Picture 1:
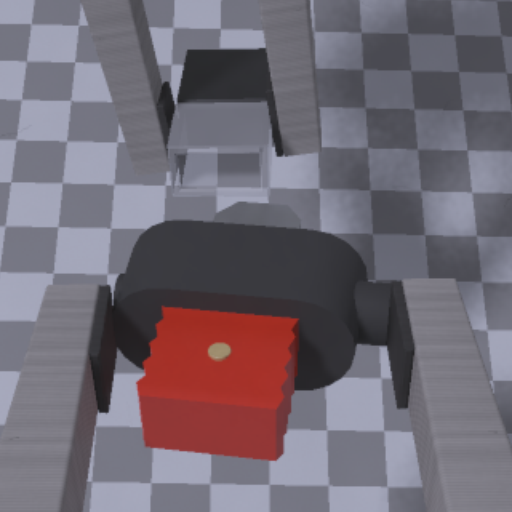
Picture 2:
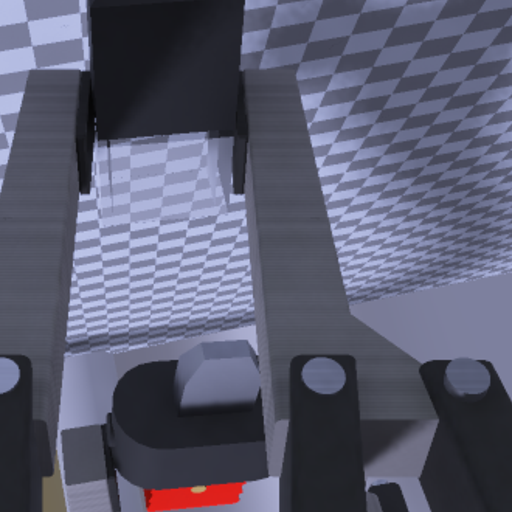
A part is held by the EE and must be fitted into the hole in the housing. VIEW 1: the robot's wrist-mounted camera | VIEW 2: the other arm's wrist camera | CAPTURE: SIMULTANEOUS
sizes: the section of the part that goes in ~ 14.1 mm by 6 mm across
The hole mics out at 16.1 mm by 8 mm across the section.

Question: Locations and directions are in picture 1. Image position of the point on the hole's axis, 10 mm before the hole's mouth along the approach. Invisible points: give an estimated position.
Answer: (215, 200)
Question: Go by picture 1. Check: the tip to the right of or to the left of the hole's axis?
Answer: Right
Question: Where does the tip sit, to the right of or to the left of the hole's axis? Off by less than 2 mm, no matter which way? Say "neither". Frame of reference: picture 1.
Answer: Right
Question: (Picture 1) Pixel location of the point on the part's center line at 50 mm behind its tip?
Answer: (208, 427)
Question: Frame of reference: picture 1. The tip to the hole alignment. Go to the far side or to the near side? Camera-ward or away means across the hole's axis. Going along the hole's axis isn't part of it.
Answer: Far side
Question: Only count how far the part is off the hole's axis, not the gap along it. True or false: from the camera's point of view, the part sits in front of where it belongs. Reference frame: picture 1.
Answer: True
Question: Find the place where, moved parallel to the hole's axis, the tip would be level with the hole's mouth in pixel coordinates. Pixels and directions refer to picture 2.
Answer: (235, 240)
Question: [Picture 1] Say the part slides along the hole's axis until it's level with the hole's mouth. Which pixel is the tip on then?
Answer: (268, 123)
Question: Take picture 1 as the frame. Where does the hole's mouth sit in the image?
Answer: (219, 172)
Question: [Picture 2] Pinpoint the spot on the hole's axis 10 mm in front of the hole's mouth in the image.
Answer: (160, 234)
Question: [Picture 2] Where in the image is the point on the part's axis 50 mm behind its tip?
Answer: (188, 484)
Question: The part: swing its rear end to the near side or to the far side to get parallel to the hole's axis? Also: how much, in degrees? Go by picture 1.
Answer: Near side, 1 degree
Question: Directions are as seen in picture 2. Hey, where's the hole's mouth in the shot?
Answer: (161, 194)
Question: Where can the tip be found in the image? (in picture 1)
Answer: (263, 211)
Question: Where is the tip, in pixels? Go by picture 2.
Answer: (225, 349)
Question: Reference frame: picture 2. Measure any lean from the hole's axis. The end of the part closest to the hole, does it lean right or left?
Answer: It leans right.
